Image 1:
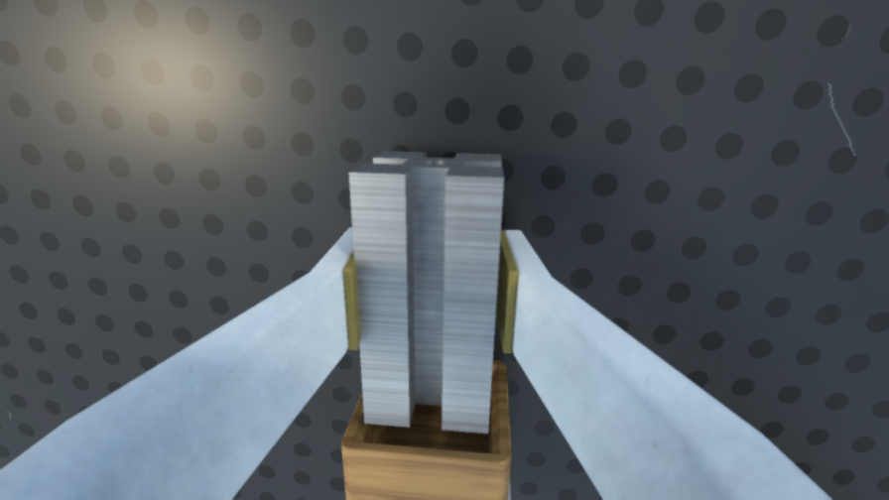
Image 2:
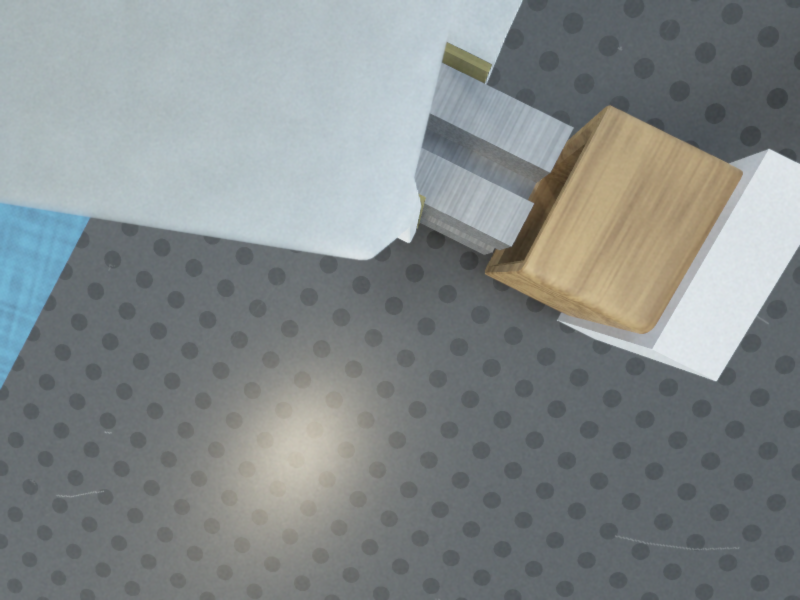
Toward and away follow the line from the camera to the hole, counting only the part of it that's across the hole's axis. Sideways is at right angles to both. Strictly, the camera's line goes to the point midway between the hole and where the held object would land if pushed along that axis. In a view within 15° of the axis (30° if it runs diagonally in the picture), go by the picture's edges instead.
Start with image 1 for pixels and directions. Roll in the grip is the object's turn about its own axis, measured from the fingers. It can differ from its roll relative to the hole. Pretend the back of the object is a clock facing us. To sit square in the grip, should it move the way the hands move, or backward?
It should move backward, 5°.
